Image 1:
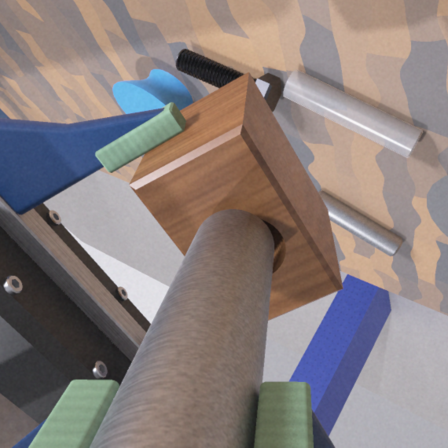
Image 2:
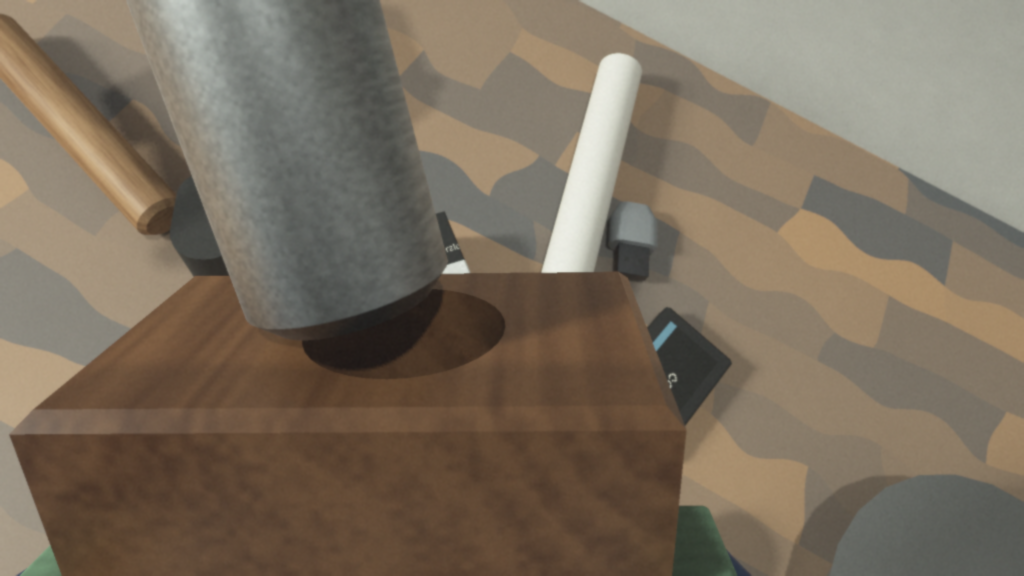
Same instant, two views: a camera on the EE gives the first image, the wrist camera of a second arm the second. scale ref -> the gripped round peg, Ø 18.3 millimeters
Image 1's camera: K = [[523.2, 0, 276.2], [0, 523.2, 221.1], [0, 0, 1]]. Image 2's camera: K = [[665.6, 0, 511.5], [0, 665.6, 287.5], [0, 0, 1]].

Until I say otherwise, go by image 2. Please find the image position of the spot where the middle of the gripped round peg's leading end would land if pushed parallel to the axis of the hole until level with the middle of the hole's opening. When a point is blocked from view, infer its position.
(358, 330)

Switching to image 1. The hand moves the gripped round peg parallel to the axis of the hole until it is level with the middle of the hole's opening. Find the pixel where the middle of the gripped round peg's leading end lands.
(235, 237)

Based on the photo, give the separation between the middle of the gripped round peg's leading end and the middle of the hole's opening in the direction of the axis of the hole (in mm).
3 mm

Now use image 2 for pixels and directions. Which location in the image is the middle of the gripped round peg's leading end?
(355, 305)

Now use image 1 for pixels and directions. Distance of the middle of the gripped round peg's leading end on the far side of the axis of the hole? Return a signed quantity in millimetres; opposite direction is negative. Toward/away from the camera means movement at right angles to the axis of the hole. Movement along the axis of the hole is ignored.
-3

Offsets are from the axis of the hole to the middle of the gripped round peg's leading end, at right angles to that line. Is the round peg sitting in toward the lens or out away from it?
in

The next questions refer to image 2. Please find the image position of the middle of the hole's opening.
(405, 327)

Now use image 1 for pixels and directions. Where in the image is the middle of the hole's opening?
(247, 250)

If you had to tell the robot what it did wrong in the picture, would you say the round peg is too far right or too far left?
I'd say it's too far left.

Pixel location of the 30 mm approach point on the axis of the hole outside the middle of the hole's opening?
(241, 338)

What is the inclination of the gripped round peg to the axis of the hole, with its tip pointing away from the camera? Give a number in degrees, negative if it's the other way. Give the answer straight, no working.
+11

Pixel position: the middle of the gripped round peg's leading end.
(235, 243)

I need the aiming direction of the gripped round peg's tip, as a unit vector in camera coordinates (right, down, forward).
[0.03, -0.33, 0.94]

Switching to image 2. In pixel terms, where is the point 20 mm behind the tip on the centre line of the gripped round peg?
(285, 81)

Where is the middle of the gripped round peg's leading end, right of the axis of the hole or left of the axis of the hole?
left
